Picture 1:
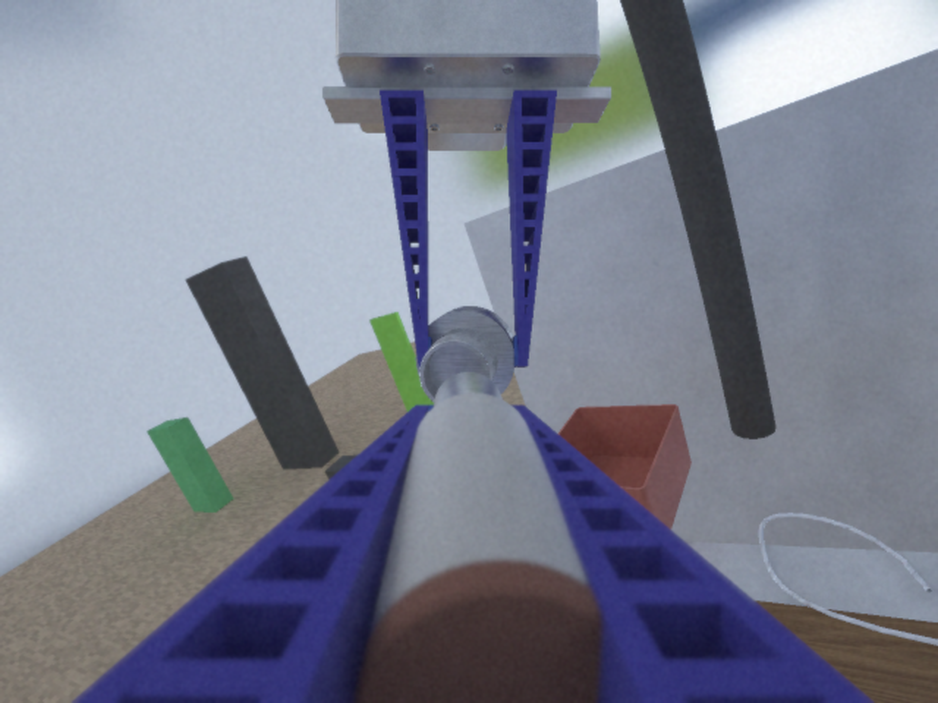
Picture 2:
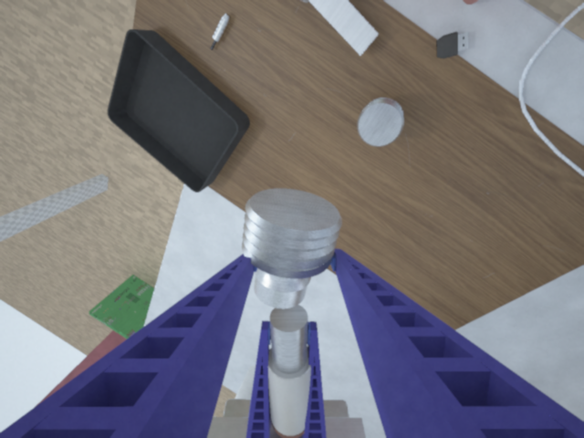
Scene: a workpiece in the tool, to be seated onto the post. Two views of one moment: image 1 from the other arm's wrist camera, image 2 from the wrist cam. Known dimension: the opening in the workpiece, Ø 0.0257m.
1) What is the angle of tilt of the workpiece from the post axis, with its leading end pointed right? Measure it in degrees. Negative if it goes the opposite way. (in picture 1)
-9.8
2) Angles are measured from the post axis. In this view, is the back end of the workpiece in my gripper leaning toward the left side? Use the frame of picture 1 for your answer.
No
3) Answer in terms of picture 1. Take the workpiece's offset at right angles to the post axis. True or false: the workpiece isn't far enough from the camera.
True
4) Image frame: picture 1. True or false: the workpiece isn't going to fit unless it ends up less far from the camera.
False
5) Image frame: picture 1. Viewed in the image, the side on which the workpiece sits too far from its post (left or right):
Left
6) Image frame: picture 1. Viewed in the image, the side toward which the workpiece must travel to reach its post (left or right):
Right
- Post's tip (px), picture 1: (468, 404)
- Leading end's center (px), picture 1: (454, 376)
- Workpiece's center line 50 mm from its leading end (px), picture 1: (470, 351)
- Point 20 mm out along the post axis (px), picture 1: (466, 389)
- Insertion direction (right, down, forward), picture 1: [0.03, 0.19, -0.98]
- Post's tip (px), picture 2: (288, 316)
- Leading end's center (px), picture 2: (279, 289)
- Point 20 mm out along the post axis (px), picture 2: (288, 291)
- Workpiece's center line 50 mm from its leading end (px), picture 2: (294, 211)
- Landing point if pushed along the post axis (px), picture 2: (280, 321)
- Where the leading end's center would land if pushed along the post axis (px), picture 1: (454, 393)
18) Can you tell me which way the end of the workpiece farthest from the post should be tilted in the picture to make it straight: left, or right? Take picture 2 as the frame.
Left
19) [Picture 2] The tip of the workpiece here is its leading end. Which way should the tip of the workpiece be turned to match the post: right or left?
Right
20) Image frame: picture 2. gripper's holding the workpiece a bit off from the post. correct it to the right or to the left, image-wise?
to the right
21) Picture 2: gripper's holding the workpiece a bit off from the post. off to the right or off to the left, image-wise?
to the left
